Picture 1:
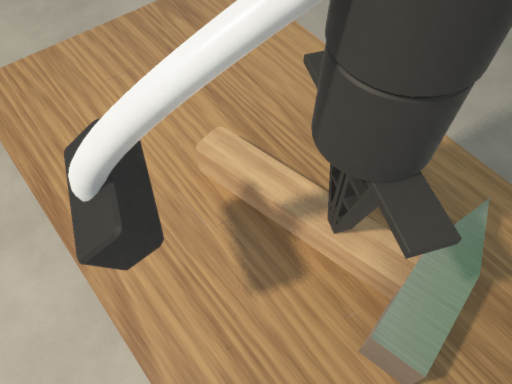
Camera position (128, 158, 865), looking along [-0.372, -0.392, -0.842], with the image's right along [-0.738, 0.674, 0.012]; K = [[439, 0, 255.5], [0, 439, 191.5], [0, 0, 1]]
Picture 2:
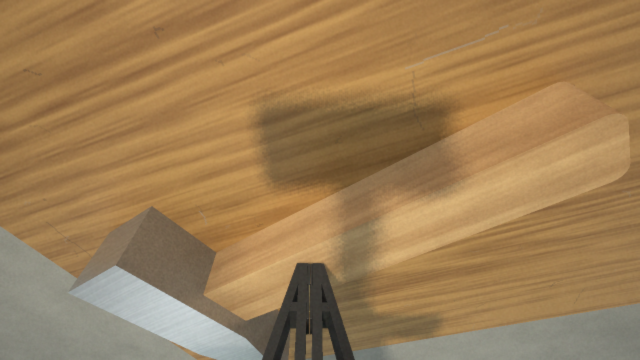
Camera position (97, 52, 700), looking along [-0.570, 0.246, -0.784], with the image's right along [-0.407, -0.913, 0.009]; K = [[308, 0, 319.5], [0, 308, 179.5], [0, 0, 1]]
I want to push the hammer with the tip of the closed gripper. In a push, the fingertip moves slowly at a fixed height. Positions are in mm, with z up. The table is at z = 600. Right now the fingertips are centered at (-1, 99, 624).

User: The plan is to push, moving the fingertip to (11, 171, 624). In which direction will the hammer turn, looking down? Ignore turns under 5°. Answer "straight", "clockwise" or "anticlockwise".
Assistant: anticlockwise

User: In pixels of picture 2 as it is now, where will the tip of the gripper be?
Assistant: (153, 298)

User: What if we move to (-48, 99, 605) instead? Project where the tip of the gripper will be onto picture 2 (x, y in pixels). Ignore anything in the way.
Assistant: (347, 287)
